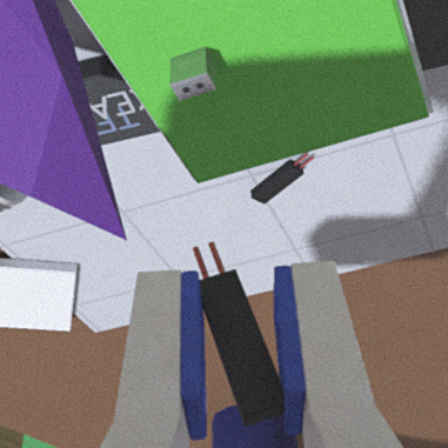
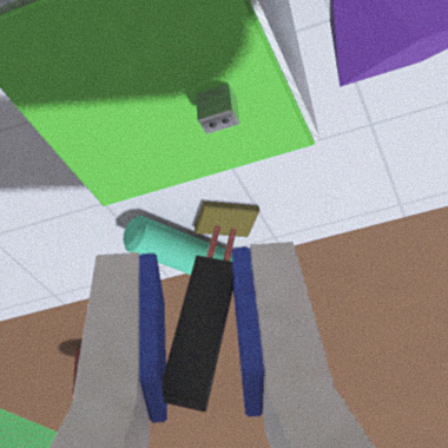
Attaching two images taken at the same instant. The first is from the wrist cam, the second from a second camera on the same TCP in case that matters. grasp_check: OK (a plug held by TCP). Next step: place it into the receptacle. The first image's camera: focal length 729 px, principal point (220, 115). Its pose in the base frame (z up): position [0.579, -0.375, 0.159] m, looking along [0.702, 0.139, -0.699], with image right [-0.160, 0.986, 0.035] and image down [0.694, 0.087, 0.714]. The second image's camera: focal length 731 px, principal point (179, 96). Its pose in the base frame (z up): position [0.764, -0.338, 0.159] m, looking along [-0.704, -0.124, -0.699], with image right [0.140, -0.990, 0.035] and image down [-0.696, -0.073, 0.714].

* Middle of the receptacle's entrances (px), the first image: (193, 88)
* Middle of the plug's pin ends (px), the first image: (203, 245)
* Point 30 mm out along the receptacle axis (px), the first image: (194, 231)
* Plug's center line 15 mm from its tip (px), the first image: (235, 331)
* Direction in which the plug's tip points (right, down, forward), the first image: [-0.31, -0.67, 0.67]
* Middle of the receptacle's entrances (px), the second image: (218, 123)
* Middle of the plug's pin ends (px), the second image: (225, 228)
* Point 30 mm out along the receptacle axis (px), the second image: (232, 263)
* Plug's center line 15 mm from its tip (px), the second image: (203, 316)
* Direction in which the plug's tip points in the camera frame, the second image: [0.24, -0.70, 0.67]
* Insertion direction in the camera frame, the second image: [-0.04, -0.71, 0.70]
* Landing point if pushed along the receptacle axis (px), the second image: (213, 98)
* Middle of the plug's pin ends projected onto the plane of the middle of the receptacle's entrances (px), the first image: (200, 115)
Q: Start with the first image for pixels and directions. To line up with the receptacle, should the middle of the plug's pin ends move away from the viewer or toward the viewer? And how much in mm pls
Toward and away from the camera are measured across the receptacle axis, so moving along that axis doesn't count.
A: 7 mm toward
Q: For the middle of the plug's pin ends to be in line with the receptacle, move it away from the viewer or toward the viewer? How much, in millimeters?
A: 7 mm toward
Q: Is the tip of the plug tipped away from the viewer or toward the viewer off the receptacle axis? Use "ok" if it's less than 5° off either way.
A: ok
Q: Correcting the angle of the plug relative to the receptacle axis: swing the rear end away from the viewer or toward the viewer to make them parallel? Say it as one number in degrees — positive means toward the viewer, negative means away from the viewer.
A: -1
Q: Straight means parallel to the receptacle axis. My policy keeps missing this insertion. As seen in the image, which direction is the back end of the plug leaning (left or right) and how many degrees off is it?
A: Right, 16 degrees
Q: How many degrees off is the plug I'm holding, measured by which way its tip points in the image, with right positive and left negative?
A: -16°
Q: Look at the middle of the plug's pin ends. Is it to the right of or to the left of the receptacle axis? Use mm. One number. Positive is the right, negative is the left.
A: 1
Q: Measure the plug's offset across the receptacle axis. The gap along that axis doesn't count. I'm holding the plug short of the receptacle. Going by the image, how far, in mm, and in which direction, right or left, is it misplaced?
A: 1 mm, right
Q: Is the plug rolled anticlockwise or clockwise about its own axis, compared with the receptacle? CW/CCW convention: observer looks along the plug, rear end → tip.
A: Clockwise
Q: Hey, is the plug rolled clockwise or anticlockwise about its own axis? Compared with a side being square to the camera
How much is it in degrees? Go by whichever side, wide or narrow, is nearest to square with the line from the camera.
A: 8° clockwise
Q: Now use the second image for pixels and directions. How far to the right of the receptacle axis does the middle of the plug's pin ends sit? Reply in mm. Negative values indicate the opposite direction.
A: -1
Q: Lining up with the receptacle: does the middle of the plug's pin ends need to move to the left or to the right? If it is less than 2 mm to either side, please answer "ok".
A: ok
